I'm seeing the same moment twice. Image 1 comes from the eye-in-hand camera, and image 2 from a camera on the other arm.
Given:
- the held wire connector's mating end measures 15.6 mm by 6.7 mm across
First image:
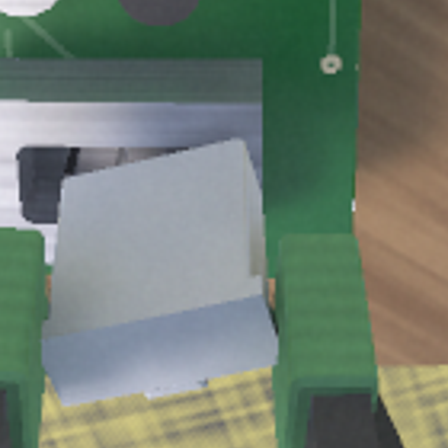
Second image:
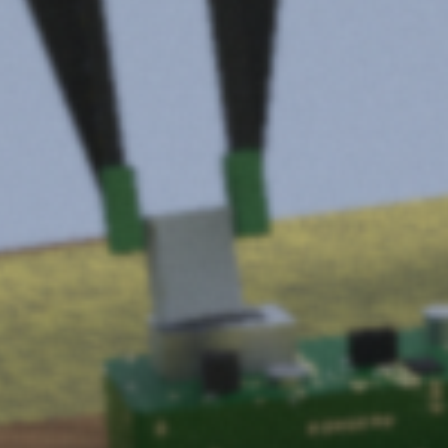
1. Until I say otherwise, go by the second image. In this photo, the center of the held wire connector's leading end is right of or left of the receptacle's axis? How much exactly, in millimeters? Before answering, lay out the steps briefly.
Leading end at (199, 317), receptacle at (220, 319)
Gap along the axis ≈ 0.7 mm
Pushed straight in, it lands at (199, 321)
Its miss has a component of 21.1 px left
Scale that way ≈ 5.48 px/mm
Offset = 21.1 / 5.48 = 3.9 mm
So: Left, 3.9 mm

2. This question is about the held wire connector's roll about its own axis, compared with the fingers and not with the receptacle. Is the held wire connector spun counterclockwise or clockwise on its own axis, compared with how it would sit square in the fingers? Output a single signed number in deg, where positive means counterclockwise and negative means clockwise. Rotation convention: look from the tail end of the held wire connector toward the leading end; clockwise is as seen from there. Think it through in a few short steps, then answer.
Across its leading end, its midline runs from (160, 324) to (237, 311)
Square in the fingers, that would run from (157, 323) to (241, 311)
So it's rolled about 18° counterclockwise
So: 18

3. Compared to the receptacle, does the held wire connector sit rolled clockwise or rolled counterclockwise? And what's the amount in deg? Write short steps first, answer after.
Across its leading end, its midline runs from (160, 324) to (237, 311)
Matched to the receptacle, that would run from (157, 323) to (240, 311)
So it's rolled about 15° counterclockwise
So: Counterclockwise, 15°

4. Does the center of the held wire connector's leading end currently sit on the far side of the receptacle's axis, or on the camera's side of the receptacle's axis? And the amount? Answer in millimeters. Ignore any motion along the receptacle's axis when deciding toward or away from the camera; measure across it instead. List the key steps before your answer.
The second image: leading end at (199, 317), receptacle at (220, 319)
The first image: leading end at (162, 187), receptacle at (115, 186)
Let g be the gap along the axis, d the offset away from the second image's camera, and s the offset to the right in the second image
s ≈ -3.8 mm
In the second image it looks 0.4 mm out along the axis: 0.98 g + 0.22 d = 0.4
In the first image it looks -0.7 mm out along the axis: 0.49 g + 0.87 d + 0.01 s = -0.7
Solving: g = 0.7 mm, d = -1.1 mm
So: Camera's side, 1.1 mm

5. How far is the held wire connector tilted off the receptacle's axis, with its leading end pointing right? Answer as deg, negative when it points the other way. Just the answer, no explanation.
5

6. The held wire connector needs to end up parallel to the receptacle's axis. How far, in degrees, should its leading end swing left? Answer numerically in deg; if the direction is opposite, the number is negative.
5

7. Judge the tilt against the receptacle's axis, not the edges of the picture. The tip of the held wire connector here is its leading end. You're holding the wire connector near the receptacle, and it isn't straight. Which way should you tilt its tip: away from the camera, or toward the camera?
away

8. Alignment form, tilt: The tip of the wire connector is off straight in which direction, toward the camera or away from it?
The tip is off straight by 9° toward the camera.
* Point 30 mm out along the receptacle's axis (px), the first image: (70, 405)
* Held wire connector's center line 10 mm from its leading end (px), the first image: (160, 266)
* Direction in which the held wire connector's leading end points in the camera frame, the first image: [0.01, -0.48, 0.88]
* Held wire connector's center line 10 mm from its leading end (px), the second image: (192, 263)
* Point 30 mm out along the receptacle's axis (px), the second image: (212, 155)
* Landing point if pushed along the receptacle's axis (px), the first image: (162, 183)

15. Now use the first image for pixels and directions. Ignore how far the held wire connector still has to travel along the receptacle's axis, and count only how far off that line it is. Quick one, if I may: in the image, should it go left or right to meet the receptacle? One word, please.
left

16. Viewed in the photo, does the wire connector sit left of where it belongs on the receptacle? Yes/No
No

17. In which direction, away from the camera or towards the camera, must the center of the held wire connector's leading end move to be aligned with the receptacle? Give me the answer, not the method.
Away

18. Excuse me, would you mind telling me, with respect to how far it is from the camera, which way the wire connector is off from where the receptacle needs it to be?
Too near the camera
